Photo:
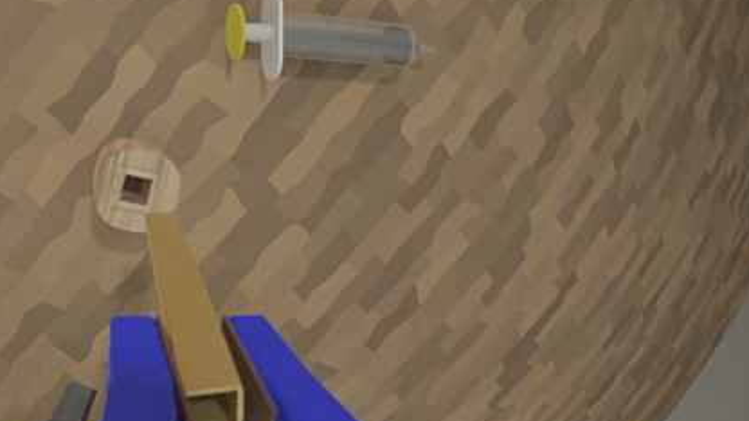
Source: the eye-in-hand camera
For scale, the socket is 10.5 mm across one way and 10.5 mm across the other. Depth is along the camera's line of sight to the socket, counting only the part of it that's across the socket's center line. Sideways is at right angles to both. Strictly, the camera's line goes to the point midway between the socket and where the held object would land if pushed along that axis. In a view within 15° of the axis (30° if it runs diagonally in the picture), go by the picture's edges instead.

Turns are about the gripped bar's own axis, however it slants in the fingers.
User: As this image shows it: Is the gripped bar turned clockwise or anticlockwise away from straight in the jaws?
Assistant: anticlockwise
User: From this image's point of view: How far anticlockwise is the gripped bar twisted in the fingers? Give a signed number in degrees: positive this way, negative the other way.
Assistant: +10
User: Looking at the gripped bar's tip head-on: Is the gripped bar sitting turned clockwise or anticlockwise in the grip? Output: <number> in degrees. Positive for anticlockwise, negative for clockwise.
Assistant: -10
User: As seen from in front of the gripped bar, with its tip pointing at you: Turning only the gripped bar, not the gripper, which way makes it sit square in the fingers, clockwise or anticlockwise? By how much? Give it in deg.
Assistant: anticlockwise, 10°
